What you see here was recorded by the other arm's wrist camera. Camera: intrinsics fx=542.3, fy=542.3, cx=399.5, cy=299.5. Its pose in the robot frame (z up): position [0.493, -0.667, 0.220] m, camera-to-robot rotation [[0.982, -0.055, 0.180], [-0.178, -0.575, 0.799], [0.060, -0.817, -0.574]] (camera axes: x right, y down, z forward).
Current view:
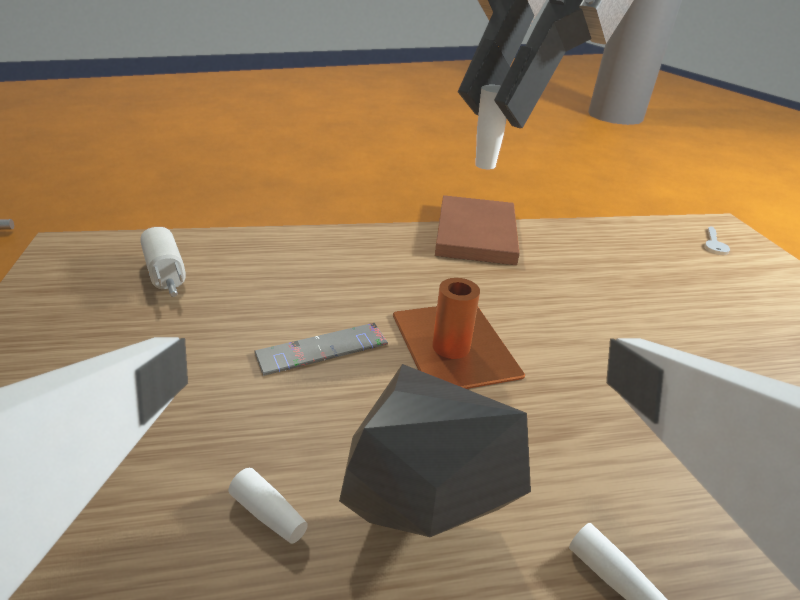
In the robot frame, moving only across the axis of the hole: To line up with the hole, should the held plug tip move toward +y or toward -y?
-y
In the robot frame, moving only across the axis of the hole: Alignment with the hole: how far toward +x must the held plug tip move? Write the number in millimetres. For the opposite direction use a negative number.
-5.4
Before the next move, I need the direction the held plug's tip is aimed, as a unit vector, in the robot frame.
[0.01, 0.01, -1.00]
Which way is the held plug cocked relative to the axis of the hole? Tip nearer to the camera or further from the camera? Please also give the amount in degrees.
1° further
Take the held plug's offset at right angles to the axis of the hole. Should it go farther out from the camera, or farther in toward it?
Farther in toward the camera, 5.6 mm.
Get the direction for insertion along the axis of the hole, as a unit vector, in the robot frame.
[0.00, 0.00, -1.00]
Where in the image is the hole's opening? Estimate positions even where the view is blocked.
(459, 288)
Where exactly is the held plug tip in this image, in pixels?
(485, 165)
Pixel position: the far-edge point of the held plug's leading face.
(485, 161)
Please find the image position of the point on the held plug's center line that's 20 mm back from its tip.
(491, 126)
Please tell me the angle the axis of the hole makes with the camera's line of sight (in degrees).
57
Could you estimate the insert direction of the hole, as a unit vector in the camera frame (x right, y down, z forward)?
[-0.06, 0.82, 0.57]
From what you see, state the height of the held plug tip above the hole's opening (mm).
73.0
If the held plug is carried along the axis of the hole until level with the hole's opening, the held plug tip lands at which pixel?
(466, 284)
